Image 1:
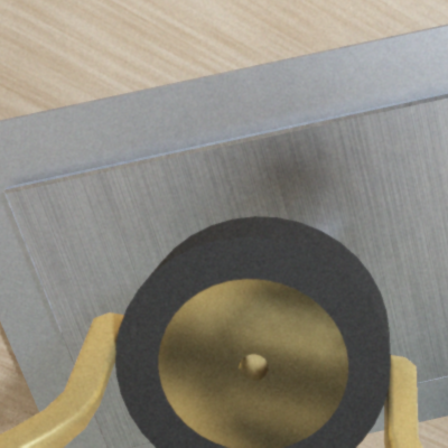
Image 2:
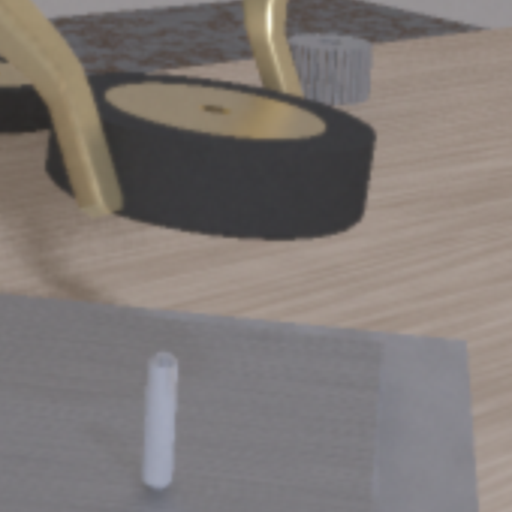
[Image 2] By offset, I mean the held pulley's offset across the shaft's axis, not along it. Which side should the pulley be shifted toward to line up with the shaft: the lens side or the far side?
the lens side
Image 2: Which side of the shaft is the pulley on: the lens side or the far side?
the far side
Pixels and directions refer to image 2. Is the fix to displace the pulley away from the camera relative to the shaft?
No
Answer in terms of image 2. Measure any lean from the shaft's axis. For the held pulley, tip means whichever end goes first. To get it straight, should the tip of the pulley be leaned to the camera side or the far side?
Lean it 2° to the far side.
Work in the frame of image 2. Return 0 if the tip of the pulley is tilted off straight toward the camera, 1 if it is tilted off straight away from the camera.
0
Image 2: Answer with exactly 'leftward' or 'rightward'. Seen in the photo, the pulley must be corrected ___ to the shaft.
leftward
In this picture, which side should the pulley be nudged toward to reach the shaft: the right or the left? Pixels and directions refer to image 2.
It should be nudged toward the left.
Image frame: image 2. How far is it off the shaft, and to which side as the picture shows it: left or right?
5 mm to the right
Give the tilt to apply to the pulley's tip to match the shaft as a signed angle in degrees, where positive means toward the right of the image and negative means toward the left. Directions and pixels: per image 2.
+5°
